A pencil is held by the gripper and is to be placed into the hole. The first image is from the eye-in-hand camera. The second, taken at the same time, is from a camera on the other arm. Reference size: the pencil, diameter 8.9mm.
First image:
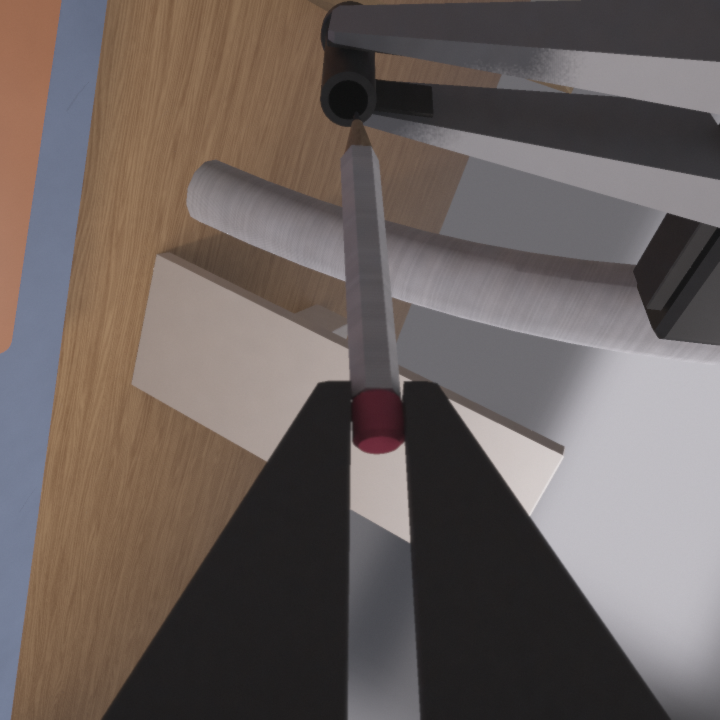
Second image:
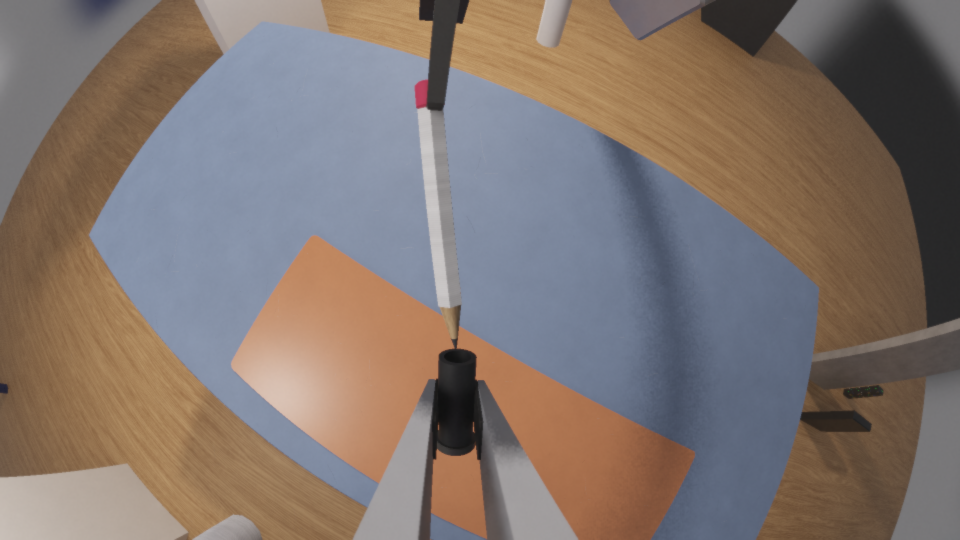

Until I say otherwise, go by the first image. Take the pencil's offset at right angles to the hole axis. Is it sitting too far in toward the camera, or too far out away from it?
Too far out away from it
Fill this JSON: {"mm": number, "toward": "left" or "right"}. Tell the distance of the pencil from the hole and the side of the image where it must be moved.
{"mm": 2.1, "toward": "left"}
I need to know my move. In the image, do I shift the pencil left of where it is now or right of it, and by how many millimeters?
Left of it, 2.1 mm
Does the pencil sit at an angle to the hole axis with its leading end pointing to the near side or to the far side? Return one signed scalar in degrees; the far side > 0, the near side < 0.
-8
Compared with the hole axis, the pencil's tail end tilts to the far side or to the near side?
far side
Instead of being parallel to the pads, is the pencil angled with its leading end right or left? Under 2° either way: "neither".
left
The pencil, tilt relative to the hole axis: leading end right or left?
left
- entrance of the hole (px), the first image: (348, 100)
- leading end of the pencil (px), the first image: (356, 113)
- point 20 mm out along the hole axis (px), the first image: (347, 142)
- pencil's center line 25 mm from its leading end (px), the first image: (361, 183)
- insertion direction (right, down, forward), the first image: [0.00, -0.76, 0.65]
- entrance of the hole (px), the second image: (457, 356)
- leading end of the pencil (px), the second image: (455, 347)
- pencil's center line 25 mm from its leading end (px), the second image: (447, 280)
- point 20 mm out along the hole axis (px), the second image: (459, 304)
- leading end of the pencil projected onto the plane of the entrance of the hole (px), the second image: (455, 359)
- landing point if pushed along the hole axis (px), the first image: (356, 104)
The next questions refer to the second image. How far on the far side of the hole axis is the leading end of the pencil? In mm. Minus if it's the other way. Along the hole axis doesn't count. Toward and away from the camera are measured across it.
-2.1
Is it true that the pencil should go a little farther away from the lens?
Yes
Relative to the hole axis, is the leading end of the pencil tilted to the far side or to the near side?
far side
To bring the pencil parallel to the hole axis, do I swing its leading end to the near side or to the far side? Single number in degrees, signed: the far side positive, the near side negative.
-4
